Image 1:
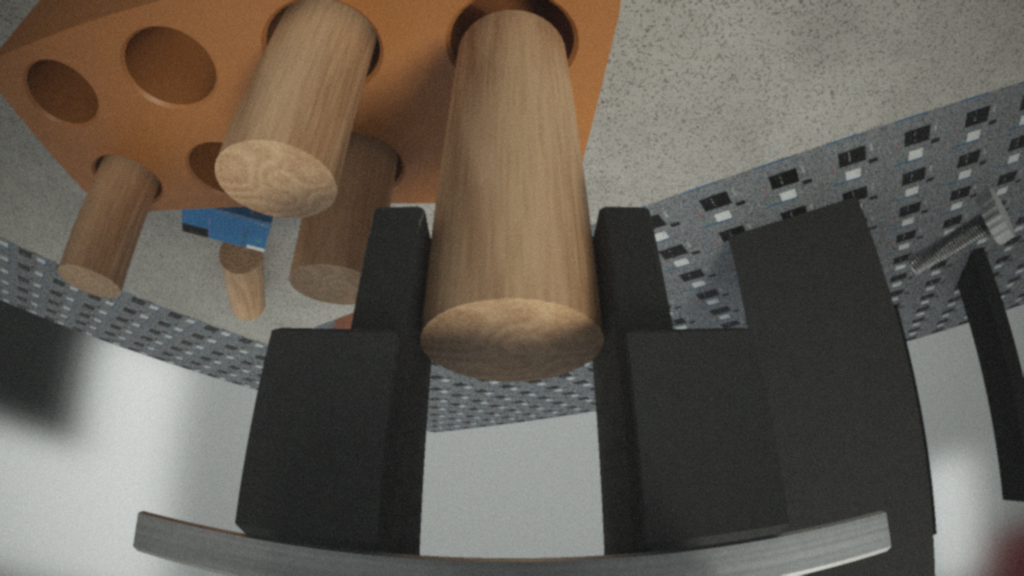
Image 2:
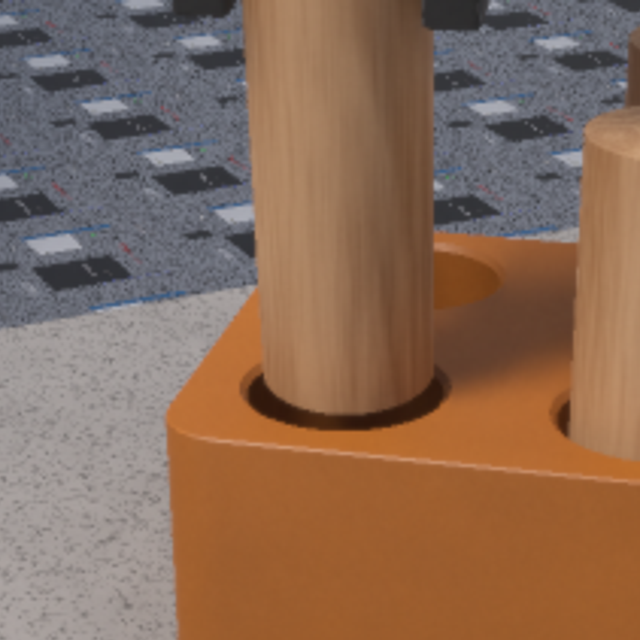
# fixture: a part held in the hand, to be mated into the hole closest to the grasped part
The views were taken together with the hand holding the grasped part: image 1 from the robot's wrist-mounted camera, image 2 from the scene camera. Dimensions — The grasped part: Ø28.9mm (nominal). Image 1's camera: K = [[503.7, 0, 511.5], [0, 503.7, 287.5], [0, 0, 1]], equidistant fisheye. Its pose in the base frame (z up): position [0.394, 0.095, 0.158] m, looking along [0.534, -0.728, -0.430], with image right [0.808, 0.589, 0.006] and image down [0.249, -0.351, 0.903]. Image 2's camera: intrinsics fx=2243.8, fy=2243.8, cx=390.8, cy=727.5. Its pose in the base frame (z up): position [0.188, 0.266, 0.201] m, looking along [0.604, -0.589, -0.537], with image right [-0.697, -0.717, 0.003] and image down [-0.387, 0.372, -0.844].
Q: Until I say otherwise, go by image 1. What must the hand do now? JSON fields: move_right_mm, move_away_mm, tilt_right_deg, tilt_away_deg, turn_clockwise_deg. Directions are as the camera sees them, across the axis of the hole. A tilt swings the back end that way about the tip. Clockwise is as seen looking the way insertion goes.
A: {"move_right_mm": 0.1, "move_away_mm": -2.7, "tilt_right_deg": 0, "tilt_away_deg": 8, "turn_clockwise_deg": 0}
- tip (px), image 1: [512, 57]
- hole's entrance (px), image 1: [512, 44]
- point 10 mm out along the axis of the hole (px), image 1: [512, 67]
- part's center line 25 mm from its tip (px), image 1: [512, 111]
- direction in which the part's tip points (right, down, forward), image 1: [0.00, -0.84, 0.55]
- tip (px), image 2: [348, 368]
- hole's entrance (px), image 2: [345, 386]
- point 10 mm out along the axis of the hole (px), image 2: [345, 330]
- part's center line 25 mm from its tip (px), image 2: [344, 234]
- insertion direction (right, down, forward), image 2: [0.00, 0.84, 0.54]
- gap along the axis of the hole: 0.002 m
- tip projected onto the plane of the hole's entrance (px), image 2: [348, 380]
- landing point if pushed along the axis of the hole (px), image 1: [511, 52]
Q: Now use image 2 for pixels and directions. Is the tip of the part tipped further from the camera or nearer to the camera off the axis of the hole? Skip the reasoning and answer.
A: further
